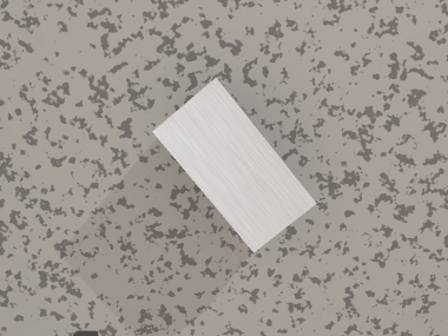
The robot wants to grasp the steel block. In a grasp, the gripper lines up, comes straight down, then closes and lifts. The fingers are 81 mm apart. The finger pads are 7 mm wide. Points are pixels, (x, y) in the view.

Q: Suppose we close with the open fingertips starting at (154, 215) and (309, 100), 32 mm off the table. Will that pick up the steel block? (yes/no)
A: yes
